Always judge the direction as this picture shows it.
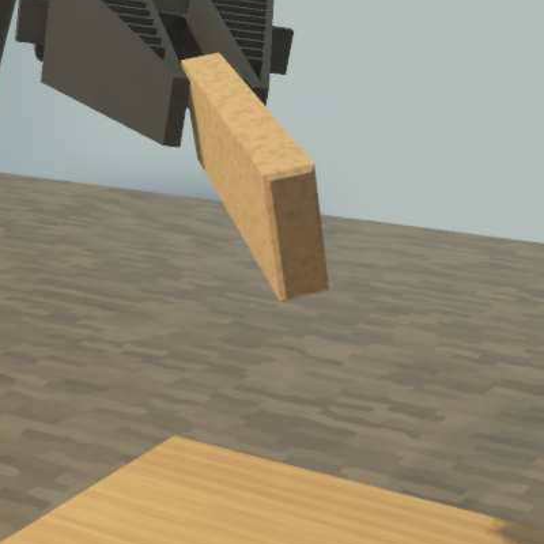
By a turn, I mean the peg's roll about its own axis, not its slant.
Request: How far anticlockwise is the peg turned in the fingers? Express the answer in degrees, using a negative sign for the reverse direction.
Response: 19
